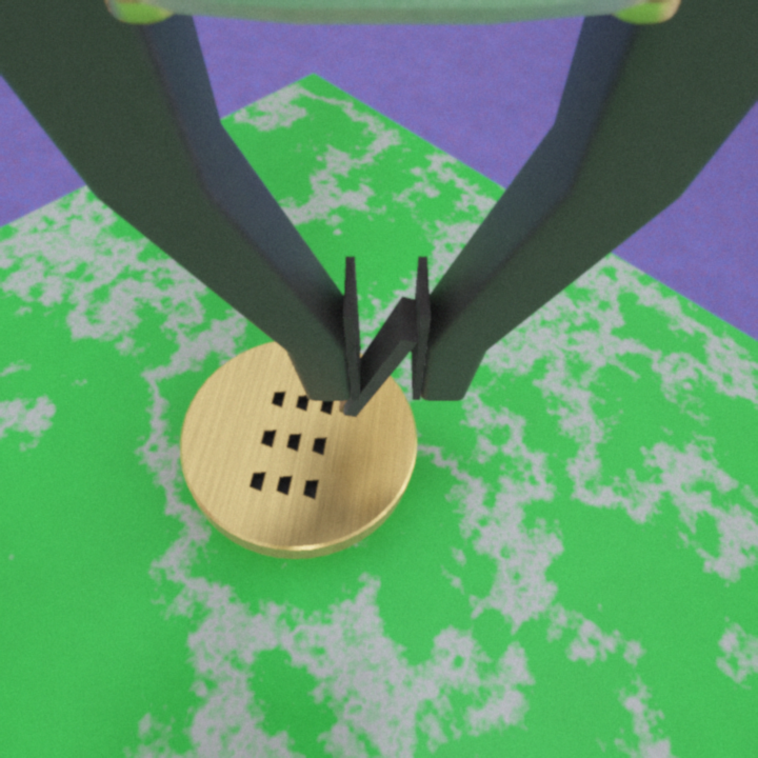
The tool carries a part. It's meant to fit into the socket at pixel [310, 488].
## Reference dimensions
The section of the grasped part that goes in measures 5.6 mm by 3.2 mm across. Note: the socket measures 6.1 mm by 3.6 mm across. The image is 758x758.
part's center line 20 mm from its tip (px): [371, 370]
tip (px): [345, 405]

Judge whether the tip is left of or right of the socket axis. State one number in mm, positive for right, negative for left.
8.3

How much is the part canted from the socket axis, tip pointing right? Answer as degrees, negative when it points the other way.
-14.1

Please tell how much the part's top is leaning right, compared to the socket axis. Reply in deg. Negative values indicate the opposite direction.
14.1
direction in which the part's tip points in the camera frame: [-0.34, 0.42, 0.84]

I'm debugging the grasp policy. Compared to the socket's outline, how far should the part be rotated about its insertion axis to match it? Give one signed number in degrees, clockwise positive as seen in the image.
6.9°

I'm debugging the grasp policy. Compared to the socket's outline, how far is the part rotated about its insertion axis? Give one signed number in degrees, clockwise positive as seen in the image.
-6.9°
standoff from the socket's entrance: 26.9 mm

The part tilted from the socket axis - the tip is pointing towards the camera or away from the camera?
away

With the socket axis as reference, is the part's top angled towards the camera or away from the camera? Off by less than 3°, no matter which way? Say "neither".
towards

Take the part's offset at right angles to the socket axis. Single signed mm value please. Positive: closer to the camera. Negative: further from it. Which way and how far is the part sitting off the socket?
-11.2
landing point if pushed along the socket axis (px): [341, 451]
